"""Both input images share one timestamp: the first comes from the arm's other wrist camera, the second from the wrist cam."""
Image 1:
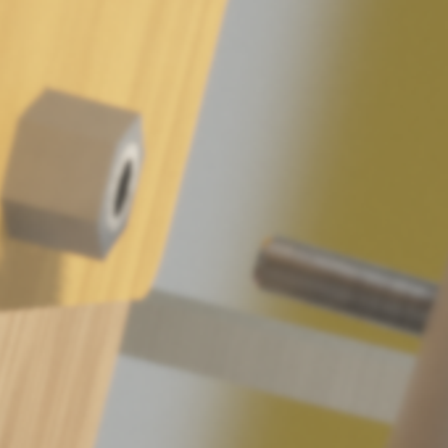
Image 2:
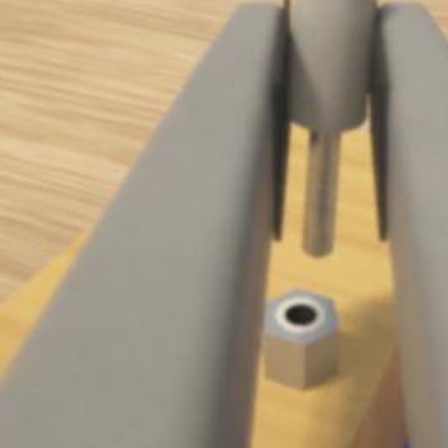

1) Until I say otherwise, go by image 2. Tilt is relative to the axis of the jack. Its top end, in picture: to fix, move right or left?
left

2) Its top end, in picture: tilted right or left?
right

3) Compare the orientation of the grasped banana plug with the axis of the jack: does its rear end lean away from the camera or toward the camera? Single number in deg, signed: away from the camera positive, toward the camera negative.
0

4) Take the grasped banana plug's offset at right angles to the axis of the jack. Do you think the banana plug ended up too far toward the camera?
Yes
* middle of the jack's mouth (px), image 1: (122, 187)
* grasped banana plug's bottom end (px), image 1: (258, 259)
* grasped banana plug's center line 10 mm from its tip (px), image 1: (399, 301)
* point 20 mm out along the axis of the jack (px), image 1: (409, 264)
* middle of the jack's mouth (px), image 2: (300, 315)
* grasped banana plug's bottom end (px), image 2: (317, 251)
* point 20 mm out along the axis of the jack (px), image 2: (303, 168)
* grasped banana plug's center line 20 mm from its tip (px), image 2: (327, 98)
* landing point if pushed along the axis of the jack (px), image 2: (315, 324)
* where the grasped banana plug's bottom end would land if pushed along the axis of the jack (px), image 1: (111, 221)
